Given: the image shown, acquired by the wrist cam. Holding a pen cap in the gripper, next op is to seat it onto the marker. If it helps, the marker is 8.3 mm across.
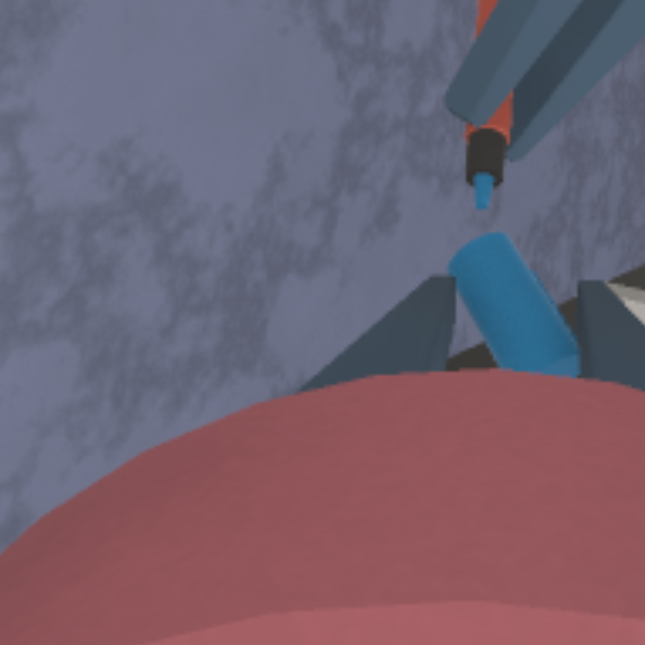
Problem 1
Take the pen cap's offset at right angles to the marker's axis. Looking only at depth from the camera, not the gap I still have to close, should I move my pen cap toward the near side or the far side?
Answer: Toward the near side.

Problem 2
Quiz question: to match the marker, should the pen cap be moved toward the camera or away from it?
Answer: Toward it

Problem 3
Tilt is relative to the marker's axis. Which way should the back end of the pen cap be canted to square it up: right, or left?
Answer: It should be canted left.

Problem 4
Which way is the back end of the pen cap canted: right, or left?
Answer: It's canted right.

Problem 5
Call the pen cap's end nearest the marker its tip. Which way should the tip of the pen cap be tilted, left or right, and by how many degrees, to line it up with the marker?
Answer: Right, 31.4 degrees
